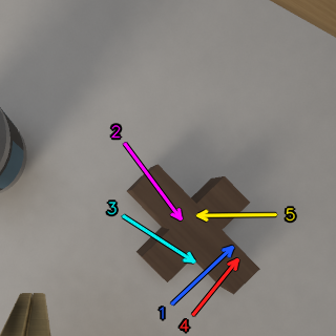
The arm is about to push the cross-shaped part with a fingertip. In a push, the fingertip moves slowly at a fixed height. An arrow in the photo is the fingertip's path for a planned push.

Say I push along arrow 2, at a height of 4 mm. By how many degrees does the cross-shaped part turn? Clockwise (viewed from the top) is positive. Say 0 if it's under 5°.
0
